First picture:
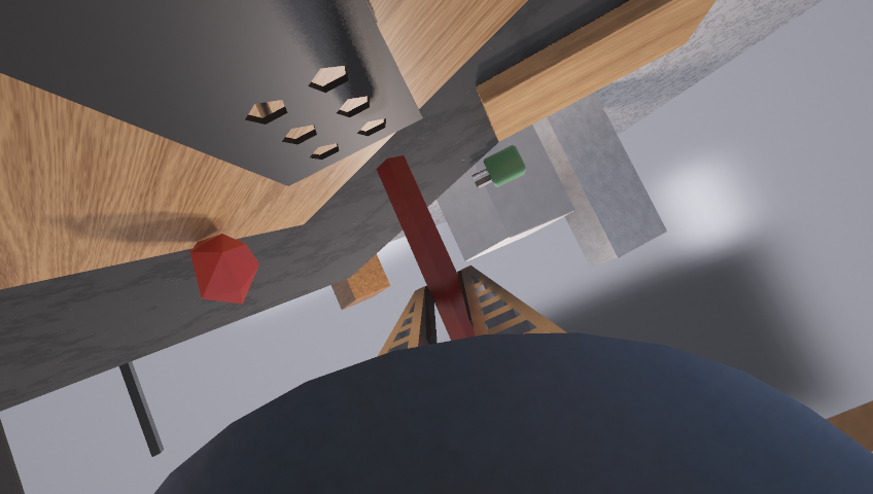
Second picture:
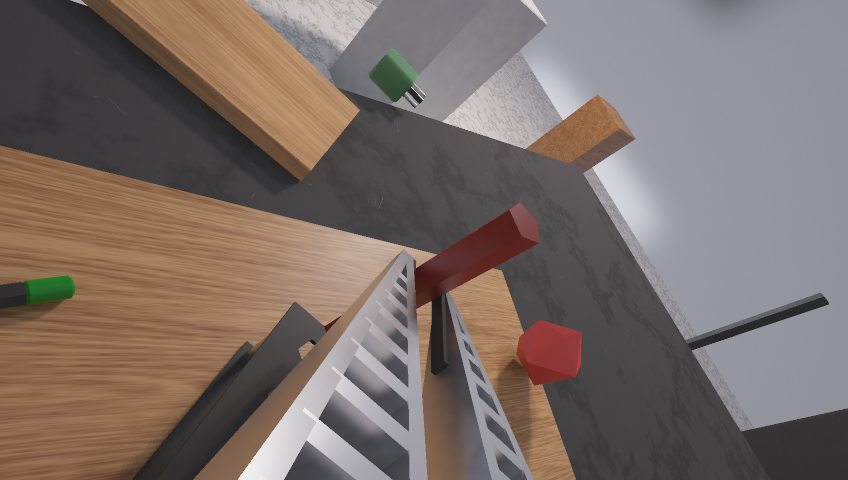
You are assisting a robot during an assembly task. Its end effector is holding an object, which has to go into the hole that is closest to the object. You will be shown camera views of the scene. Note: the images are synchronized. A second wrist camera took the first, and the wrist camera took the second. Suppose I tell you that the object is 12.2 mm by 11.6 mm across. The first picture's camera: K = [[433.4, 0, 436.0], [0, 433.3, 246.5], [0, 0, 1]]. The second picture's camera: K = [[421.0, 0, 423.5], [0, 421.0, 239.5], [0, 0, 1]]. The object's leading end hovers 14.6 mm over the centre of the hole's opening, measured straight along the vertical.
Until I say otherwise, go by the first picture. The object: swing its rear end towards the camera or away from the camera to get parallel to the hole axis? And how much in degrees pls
5 degrees away
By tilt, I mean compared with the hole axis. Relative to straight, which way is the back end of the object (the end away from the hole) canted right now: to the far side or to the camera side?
Camera side
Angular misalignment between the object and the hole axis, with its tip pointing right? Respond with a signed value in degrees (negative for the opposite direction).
0
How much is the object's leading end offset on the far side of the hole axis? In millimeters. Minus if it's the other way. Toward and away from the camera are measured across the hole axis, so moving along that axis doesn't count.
+5
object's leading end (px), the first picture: x=391, y=163
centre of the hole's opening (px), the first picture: x=372, y=127
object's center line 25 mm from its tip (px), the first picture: x=416, y=219
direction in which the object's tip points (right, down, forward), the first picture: [-0.40, -0.90, 0.19]
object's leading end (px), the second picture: x=337, y=332
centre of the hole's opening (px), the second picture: x=312, y=354
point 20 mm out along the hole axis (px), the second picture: x=340, y=337
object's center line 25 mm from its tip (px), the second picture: x=373, y=312
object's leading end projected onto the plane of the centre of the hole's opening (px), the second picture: x=318, y=345
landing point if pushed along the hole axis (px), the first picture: x=376, y=131
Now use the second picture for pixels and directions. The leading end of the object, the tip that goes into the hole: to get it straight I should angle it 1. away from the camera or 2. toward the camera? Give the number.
2
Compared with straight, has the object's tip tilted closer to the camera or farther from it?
Farther from the camera.
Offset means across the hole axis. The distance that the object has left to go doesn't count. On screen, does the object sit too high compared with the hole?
Yes
